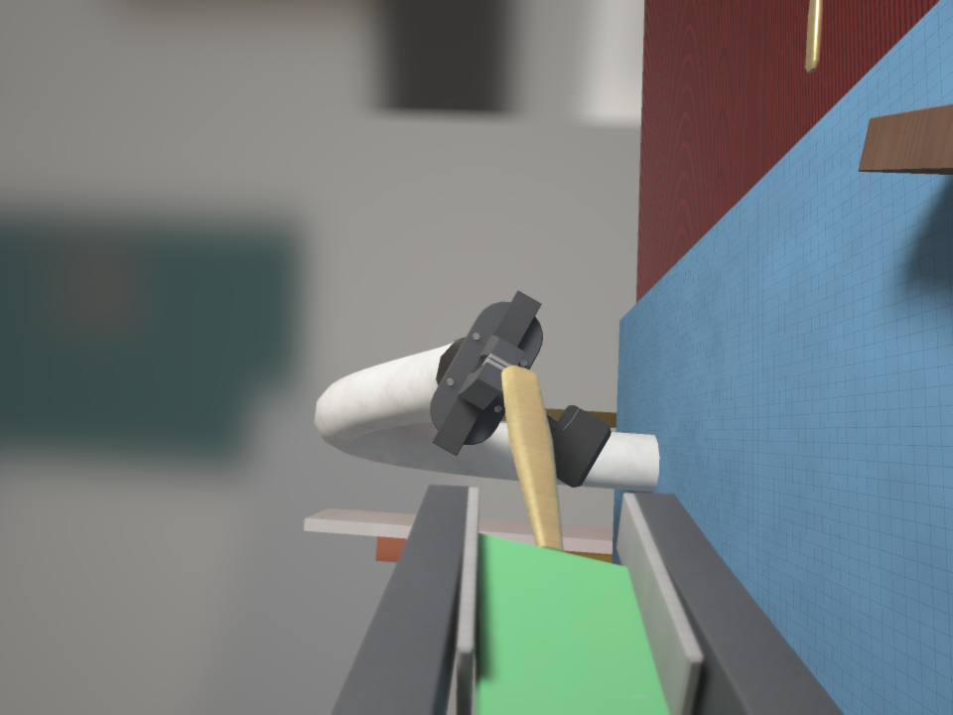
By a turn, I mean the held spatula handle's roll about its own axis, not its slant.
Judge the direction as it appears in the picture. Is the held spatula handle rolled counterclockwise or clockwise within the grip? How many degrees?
16 deg clockwise
